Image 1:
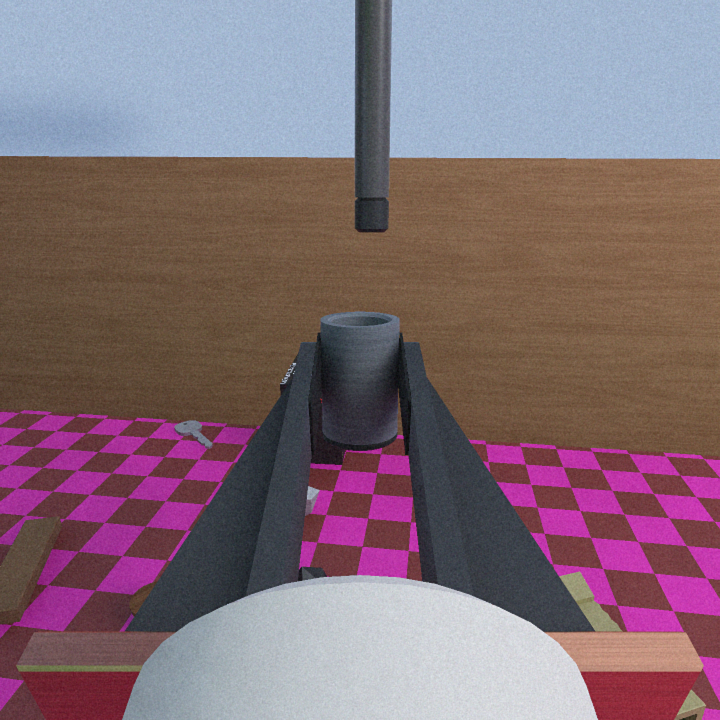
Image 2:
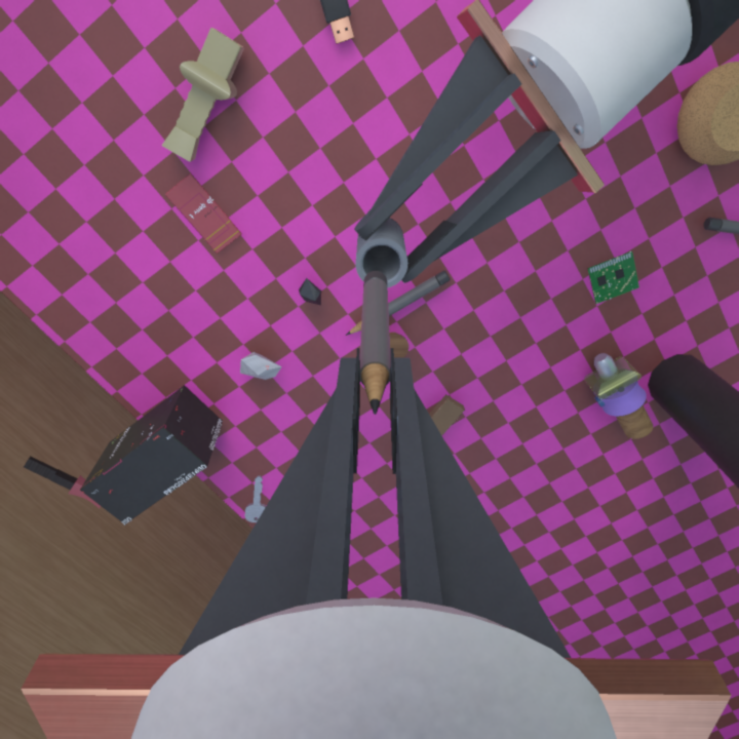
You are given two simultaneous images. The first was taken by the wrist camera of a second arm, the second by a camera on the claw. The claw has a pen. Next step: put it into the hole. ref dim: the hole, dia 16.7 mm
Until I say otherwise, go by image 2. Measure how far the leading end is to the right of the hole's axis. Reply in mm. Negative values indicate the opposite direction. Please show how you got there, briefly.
Leading end at x=375, y=281, hole at x=381, y=264
Gap along the axis ≈ 24.5 mm
Pushed straight in, it lands at x=375, y=260
Its miss has a component of 6.3 px to the left
Scale that way ≈ 2.29 px/mm
Offset = 6.3 / 2.29 = 2.8 mm
Answer: -2.8
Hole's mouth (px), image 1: x=359, y=319
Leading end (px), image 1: x=371, y=232
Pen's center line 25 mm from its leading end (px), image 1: x=372, y=135
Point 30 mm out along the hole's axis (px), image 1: x=359, y=211
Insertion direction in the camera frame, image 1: [0.00, 0.96, 0.27]
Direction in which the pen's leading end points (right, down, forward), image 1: [0.00, 0.96, 0.27]
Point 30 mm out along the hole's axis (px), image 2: x=382, y=290
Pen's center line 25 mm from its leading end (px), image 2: x=375, y=306
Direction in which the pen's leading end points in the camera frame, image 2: [0.01, -0.51, 0.86]
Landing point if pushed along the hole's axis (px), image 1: x=371, y=318
